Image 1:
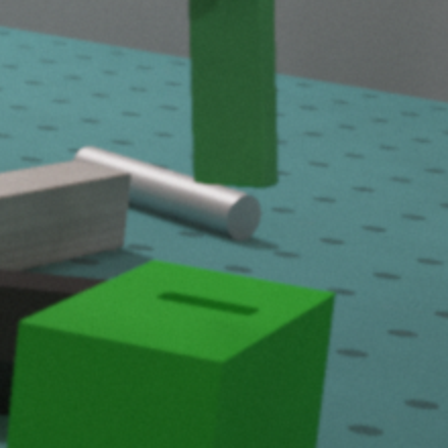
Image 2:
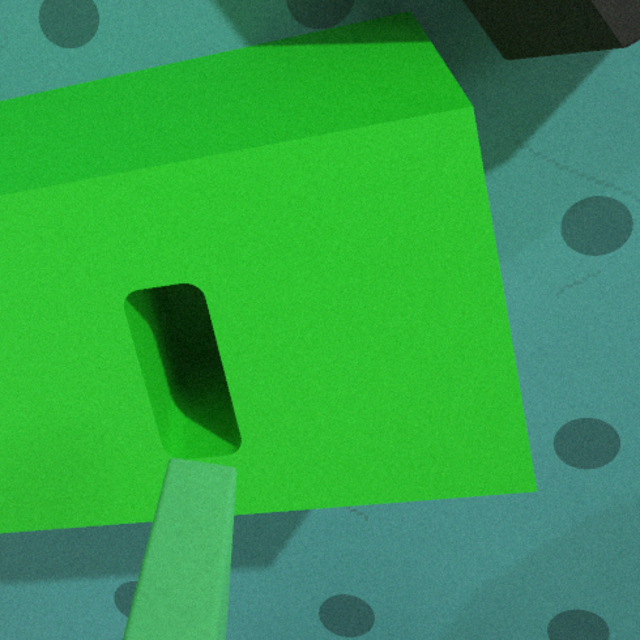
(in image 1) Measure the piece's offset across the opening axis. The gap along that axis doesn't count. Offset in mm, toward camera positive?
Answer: -2 mm
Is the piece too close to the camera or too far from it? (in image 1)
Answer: Too far
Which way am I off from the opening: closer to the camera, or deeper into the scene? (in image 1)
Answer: Deeper into the scene.
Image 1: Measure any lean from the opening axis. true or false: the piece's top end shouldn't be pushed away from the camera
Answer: true
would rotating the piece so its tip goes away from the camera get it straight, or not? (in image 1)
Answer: yes
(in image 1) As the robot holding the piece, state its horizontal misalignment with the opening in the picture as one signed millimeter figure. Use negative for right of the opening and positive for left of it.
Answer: -3 mm
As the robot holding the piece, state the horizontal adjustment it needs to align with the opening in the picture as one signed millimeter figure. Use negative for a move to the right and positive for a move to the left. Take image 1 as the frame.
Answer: +3 mm
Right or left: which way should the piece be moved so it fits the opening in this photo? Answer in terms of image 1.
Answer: left
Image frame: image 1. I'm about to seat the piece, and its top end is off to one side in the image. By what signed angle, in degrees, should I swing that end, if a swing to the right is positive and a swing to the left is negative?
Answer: 8°
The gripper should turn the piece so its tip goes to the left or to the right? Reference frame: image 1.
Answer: So the tip goes to the left.
